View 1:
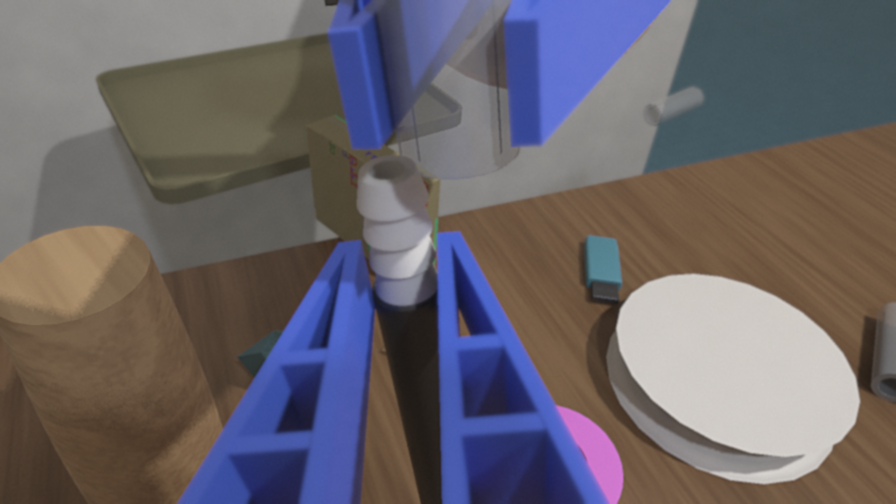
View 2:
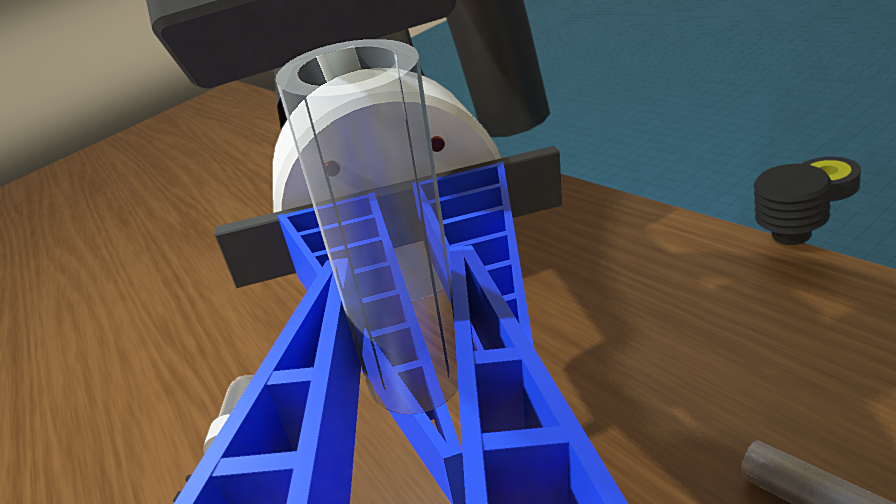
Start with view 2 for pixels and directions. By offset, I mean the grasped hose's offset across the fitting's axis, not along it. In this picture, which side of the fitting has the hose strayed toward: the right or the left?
It has strayed toward the left.

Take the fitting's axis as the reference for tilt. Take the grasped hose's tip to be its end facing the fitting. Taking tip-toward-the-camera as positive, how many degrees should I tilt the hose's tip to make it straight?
5 degrees

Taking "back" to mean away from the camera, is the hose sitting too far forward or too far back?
too far back

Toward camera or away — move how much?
3.5 mm toward the camera.
